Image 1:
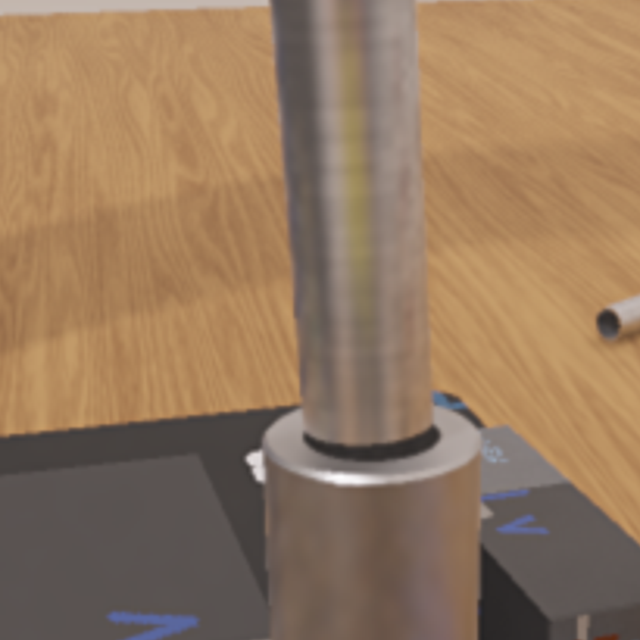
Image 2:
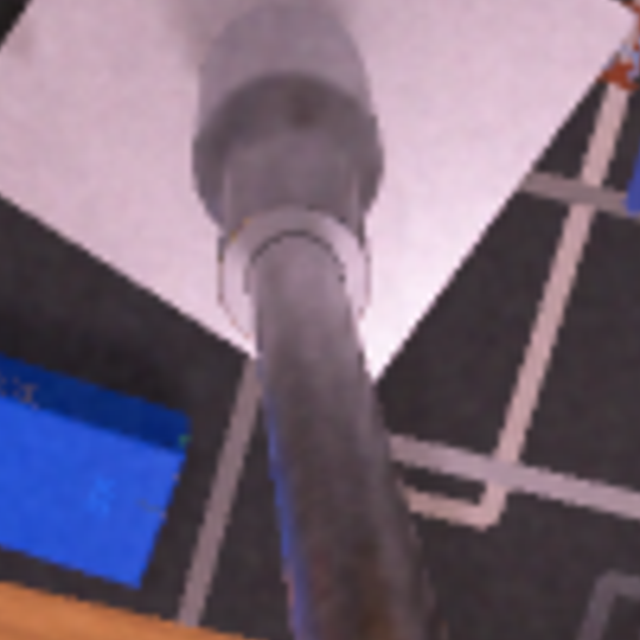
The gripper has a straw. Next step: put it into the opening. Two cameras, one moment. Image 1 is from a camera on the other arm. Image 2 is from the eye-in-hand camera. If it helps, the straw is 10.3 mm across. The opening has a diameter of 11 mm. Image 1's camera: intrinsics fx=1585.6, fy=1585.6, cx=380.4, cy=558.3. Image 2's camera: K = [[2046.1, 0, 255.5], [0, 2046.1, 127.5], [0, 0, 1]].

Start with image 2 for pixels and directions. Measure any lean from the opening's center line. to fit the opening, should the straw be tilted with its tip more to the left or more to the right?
right
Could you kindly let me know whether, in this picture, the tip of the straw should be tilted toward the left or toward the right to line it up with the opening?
The tip should be tilted toward the right.
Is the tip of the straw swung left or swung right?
It's swung left.
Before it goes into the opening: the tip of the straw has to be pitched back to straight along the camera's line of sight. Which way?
Toward the lens
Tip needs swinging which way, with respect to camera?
Toward the camera.
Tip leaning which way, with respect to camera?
Away from the camera.
